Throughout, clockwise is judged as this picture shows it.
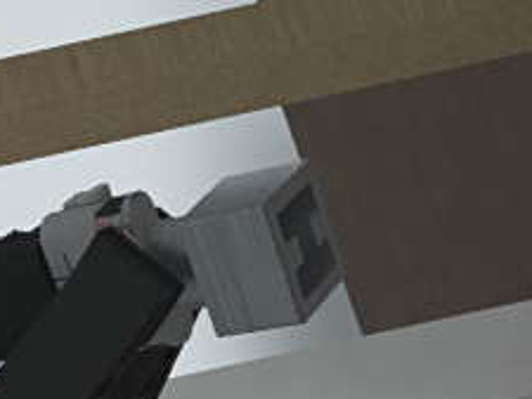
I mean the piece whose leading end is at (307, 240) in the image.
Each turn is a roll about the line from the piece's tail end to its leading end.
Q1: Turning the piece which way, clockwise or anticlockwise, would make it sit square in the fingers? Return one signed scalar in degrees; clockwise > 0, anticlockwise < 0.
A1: 11
